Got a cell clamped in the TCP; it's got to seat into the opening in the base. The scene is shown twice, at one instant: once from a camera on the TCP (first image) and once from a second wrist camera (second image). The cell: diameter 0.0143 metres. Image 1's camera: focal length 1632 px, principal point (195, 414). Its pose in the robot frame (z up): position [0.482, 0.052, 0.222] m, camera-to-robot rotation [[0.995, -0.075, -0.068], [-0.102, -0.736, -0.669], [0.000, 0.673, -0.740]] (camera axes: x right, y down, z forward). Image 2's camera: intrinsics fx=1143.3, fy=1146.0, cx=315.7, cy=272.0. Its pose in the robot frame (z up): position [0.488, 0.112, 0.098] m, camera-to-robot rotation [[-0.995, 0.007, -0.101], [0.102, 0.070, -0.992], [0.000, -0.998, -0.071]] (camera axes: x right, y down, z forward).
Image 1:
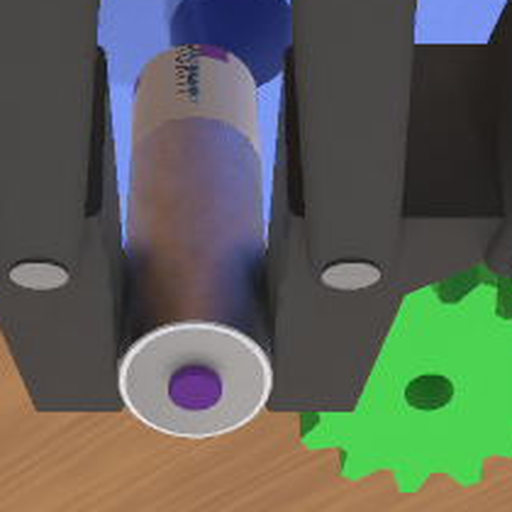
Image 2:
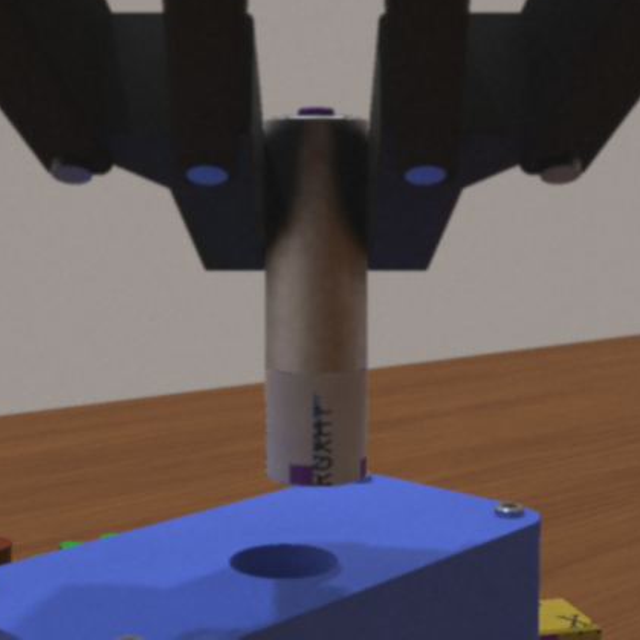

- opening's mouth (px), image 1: (233, 35)
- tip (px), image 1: (195, 97)
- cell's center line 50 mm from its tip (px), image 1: (195, 383)
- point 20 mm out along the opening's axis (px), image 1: (236, 126)
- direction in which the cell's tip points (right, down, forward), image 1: [0.00, -0.67, 0.74]
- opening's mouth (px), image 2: (283, 560)
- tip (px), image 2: (316, 475)
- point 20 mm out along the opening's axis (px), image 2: (283, 419)
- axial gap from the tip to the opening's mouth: 12 mm
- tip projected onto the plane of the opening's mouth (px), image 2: (316, 557)
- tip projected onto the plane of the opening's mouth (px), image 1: (195, 45)
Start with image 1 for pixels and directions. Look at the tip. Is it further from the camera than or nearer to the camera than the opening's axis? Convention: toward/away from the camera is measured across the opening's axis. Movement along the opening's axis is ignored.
further
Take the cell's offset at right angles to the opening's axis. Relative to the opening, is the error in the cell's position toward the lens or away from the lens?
Away from the lens
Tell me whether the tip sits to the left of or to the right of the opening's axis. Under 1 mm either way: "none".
left
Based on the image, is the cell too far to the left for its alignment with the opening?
Yes
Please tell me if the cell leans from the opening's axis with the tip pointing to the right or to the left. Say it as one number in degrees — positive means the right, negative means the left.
0
